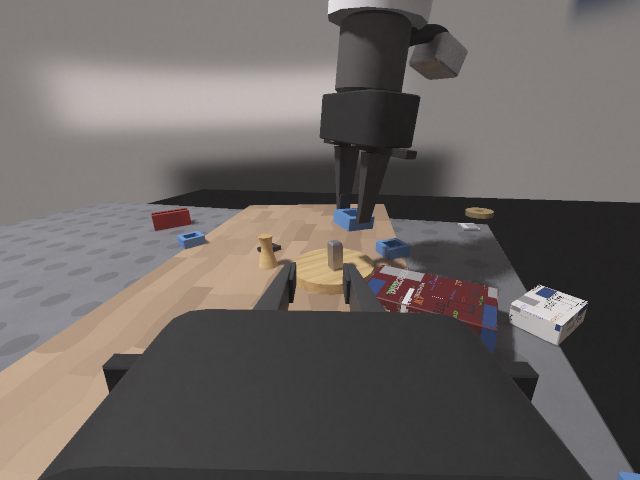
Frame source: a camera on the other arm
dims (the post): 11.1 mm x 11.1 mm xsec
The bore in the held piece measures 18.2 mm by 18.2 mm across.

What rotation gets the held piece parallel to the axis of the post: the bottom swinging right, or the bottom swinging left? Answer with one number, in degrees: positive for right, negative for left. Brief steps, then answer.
Bottom at x=352, y=225
10 mm back along its center line: x=353, y=215
If it were straight, that would be at x=352, y=215
The difference has a component of 1.2 px right
At about 1.02 px/mm, that's 1.2 / 1.02 = 1.2 mm
Its back end leans asin(1.2 / 10) = 7° that way, so its bottom points left
Answer: 7
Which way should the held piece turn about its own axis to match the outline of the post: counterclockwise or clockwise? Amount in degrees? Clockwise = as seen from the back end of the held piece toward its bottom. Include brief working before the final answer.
Across its bottom, its midline runs from x=340, y=226 to x=364, y=223
Matched to the post, that would run from x=340, y=226 to x=364, y=223
So it's rolled about 0°
Answer: 0°
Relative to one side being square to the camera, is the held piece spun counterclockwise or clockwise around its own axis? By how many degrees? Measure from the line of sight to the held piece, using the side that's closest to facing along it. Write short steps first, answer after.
Across its bottom, its midline runs from x=340, y=226 to x=364, y=223
Square to the camera, that would run from x=337, y=223 to x=367, y=226
So it's rolled about 36° counterclockwise
Answer: Counterclockwise, 36°
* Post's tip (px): x=334, y=241
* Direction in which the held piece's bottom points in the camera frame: [-0.07, 0.94, 0.34]
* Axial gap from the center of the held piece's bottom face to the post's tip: 12.9 mm
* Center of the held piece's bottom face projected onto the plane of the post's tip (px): x=352, y=237
